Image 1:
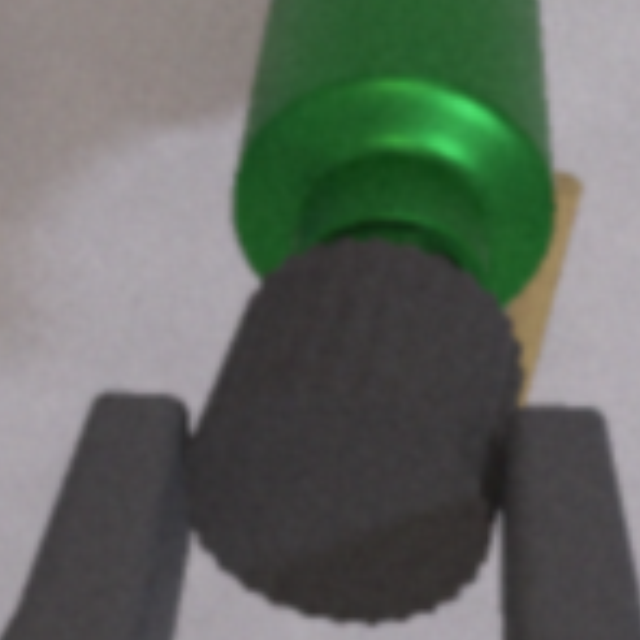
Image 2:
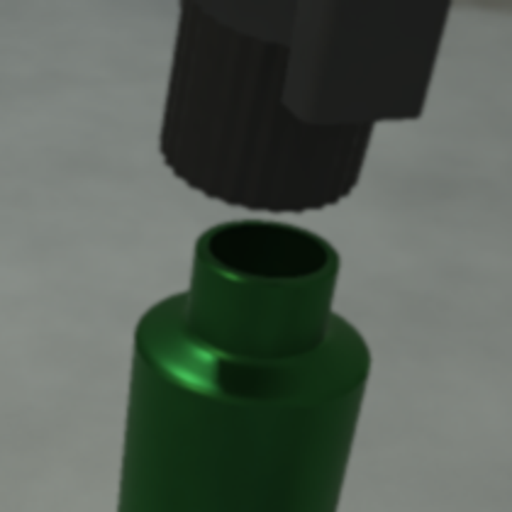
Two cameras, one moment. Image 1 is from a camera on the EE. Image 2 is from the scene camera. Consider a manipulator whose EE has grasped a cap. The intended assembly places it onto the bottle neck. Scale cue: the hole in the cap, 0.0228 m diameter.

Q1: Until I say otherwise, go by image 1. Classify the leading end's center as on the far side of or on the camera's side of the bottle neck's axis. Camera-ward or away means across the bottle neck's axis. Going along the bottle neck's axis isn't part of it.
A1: Camera's side

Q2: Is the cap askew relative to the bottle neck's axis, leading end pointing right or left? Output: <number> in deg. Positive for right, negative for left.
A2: 8

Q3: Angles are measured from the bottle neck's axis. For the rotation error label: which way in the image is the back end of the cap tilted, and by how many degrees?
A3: Left, 8°
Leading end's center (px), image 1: (381, 357)
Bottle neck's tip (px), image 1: (388, 299)
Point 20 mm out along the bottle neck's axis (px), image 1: (380, 423)
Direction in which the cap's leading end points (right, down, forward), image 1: [0.21, -0.57, 0.80]
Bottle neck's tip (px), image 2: (267, 250)
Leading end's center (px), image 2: (259, 156)
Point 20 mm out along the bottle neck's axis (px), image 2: (290, 116)
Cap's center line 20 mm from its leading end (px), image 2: (291, 16)
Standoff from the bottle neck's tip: 14.7 mm
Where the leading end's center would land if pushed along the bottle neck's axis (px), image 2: (244, 252)
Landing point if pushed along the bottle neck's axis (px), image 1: (386, 269)

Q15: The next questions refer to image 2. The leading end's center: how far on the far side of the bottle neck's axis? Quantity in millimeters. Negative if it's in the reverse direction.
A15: -1.9

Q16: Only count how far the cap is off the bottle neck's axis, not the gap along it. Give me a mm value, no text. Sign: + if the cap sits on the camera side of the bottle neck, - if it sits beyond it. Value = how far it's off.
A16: 1.9
